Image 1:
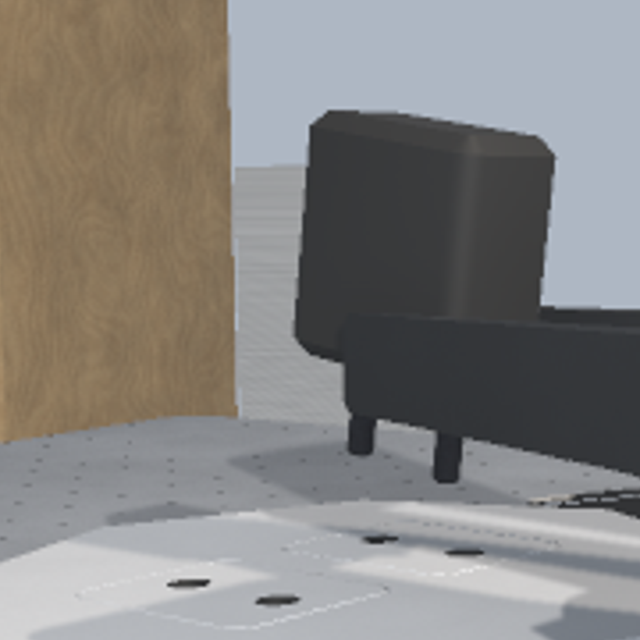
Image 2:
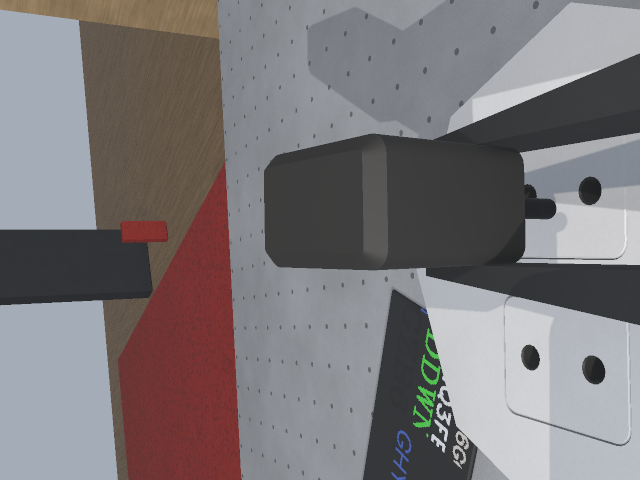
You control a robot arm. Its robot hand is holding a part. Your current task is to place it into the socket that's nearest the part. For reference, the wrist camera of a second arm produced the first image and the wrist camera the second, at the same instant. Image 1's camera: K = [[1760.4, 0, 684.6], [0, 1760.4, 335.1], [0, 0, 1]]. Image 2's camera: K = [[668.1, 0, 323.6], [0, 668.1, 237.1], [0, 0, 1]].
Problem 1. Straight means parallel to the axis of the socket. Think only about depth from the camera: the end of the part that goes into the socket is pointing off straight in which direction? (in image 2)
Away from the camera

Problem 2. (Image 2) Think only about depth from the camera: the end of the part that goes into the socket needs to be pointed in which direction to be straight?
Toward the camera

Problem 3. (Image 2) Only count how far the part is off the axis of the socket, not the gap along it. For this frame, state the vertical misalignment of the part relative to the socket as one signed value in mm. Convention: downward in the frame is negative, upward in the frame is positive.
-4 mm

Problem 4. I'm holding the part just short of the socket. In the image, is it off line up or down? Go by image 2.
down

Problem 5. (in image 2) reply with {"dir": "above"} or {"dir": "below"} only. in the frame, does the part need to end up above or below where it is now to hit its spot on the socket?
{"dir": "above"}
